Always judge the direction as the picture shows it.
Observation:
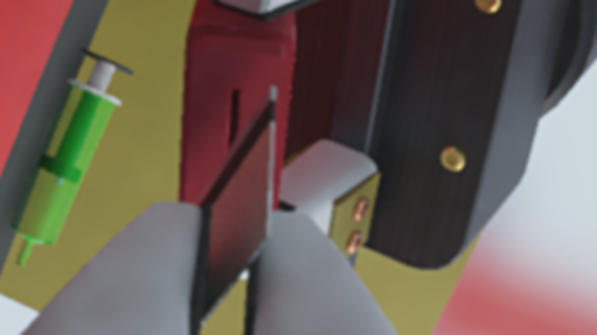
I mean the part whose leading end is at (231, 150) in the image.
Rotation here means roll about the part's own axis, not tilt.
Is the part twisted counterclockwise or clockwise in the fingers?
Clockwise
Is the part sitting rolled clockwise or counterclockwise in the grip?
Clockwise
